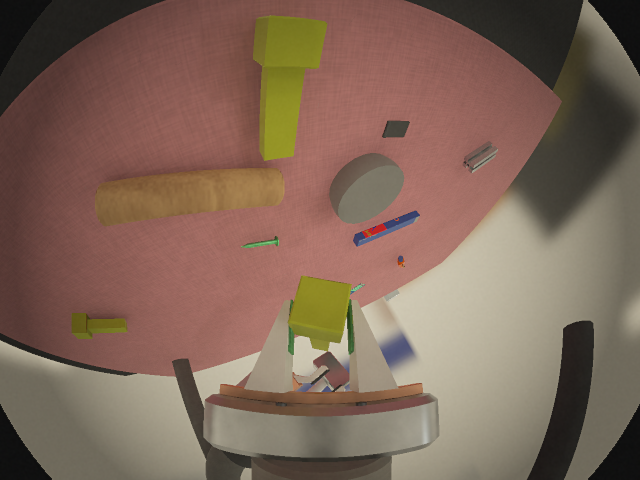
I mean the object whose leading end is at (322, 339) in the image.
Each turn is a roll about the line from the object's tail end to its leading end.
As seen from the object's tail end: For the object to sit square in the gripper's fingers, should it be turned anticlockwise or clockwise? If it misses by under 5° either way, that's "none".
Anticlockwise
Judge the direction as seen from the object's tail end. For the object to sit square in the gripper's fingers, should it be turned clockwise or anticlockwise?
Anticlockwise
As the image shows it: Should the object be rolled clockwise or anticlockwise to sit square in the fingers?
Anticlockwise
